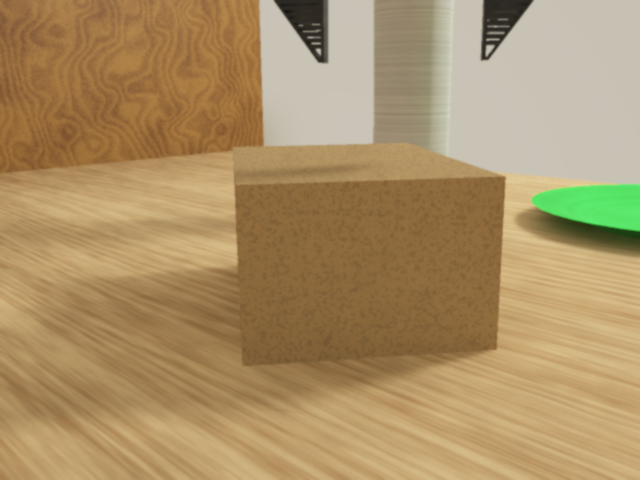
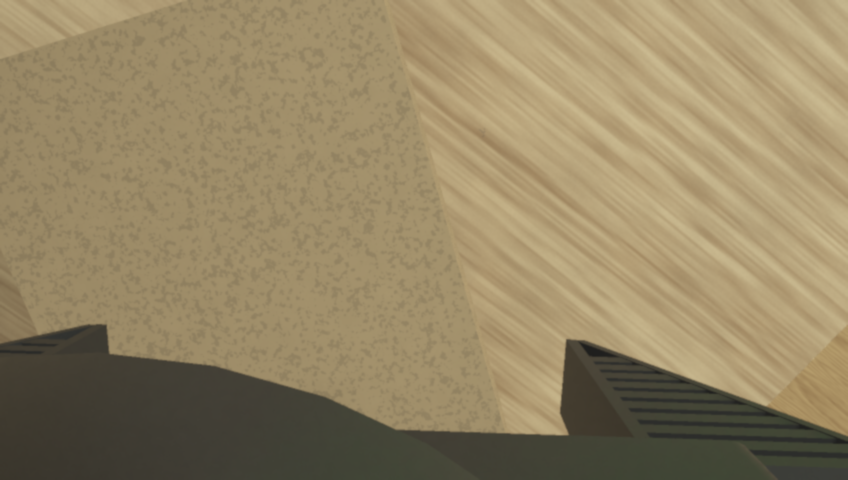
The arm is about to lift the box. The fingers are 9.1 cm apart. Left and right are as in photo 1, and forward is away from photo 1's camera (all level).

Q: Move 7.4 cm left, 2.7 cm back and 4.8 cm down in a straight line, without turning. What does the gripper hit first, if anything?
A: Nothing
